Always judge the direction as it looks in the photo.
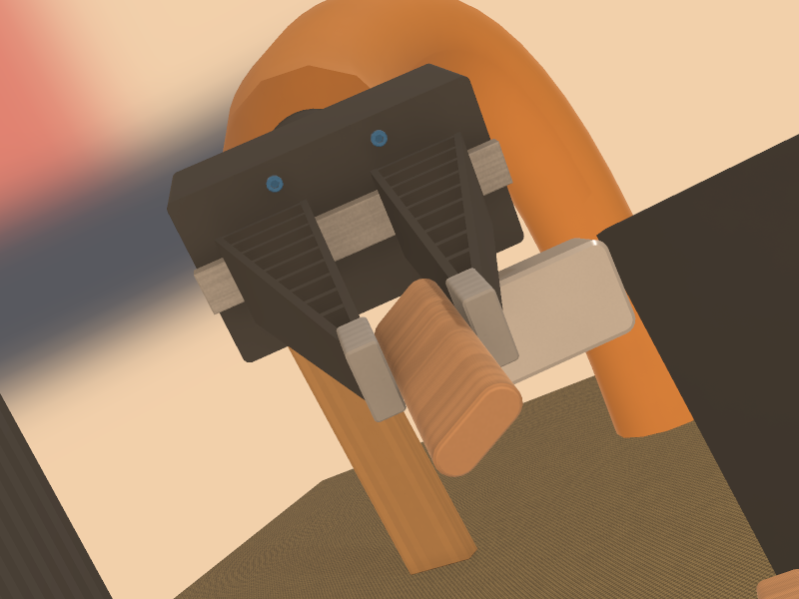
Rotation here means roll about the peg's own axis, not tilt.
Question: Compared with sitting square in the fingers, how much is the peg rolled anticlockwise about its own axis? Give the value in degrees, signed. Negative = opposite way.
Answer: 29
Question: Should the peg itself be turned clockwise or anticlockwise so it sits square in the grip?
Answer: Clockwise
